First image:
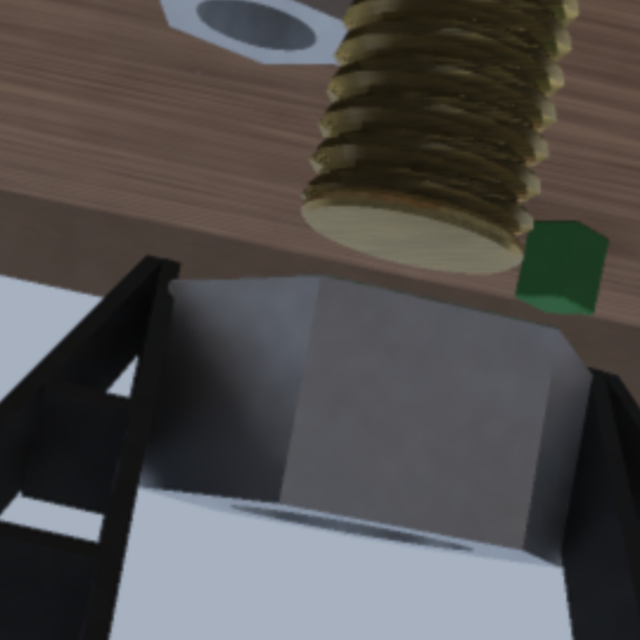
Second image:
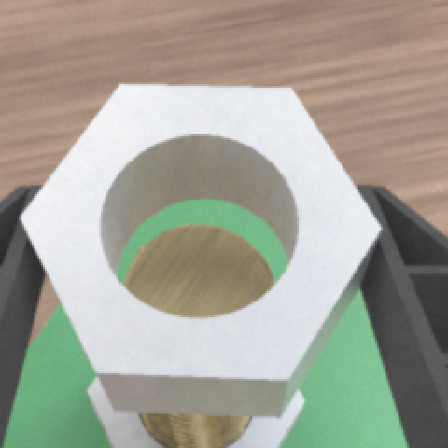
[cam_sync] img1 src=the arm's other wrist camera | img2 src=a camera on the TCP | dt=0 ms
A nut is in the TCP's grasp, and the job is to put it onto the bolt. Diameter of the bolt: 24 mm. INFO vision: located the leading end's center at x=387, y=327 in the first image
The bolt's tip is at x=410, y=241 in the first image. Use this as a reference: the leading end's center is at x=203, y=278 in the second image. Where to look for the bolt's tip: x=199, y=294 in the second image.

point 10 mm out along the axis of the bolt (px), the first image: x=389, y=336
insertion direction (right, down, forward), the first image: [0.22, -0.97, 0.13]
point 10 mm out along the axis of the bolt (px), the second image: x=200, y=271
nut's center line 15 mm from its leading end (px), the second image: x=200, y=239
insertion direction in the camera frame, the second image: [0.00, 0.40, 0.92]
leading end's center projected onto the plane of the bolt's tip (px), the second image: x=202, y=299
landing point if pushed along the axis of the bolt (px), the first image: x=407, y=238
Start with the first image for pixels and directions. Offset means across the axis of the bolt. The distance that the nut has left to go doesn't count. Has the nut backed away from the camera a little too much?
No
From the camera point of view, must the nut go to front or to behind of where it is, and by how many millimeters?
To behind, 0.9 mm
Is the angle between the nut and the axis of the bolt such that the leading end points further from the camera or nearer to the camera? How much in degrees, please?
0°
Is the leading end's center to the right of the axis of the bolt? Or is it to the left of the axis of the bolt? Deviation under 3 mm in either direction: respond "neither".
neither
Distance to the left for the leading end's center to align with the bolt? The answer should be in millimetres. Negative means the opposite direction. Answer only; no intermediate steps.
-0.3
